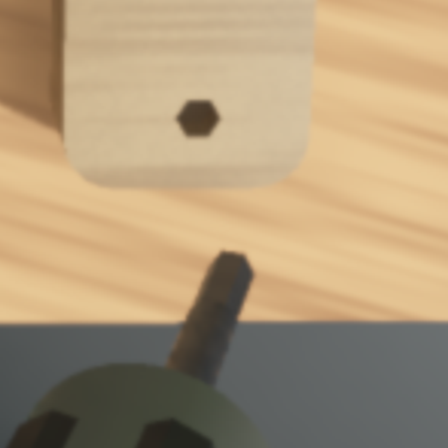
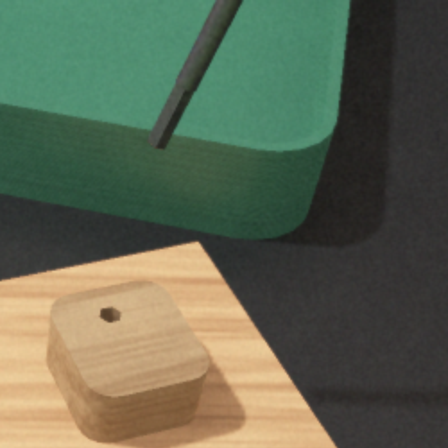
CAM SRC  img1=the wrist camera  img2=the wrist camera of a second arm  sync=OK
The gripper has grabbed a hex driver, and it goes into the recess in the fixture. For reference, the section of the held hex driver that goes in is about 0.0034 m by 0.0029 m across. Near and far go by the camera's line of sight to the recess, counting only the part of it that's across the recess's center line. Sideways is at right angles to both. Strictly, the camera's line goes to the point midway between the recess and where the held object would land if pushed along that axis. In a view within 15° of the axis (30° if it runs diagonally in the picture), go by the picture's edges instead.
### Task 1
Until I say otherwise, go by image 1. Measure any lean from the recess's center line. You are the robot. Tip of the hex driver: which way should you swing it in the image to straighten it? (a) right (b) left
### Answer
b
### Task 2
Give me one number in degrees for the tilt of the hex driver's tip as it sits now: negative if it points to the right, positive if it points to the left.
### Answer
-16.7°
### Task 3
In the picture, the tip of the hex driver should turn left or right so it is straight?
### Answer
left
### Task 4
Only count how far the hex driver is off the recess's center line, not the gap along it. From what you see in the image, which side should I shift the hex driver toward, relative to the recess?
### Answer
The right
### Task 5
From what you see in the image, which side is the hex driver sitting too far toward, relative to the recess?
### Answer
The left
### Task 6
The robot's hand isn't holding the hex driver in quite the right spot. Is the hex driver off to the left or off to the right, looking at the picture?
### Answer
It's off to the left.
